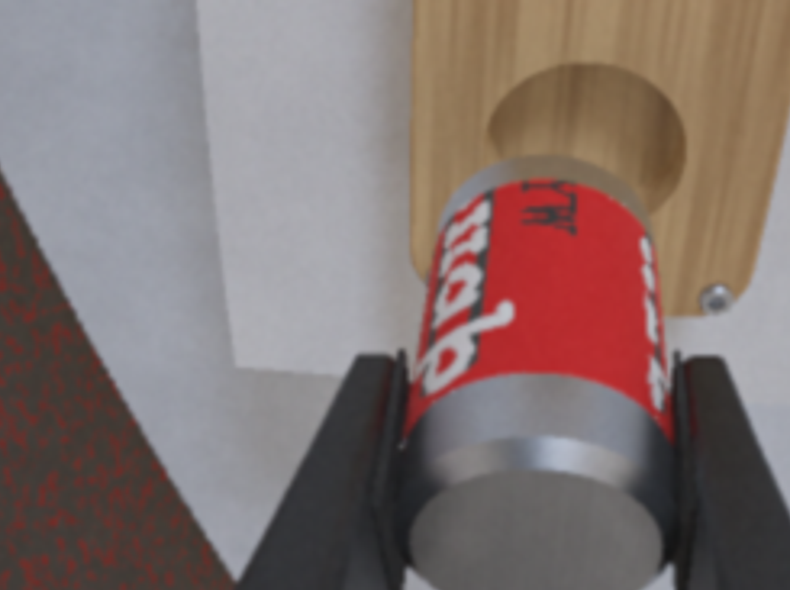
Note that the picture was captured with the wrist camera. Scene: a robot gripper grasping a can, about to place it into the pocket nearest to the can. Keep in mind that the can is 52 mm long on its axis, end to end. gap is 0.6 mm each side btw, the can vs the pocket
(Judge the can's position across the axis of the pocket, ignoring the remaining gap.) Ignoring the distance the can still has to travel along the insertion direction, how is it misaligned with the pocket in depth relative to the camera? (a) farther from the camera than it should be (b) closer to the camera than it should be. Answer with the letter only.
a

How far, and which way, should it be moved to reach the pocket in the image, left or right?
5 mm right
